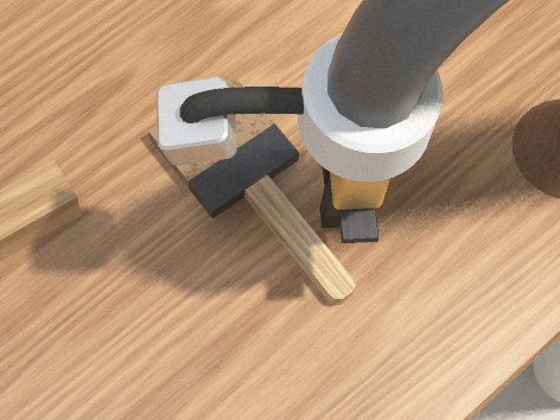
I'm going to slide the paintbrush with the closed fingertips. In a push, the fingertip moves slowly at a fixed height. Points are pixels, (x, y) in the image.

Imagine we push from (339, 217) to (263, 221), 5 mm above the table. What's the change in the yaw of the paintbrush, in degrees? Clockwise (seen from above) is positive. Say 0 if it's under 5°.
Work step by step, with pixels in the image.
In the image, it goes mostly left.
The center of mass is at (246, 174).
The push's line passes below the center of mass.
Pushing left, below the center of mass, turns it clockwise.
Answer: 25
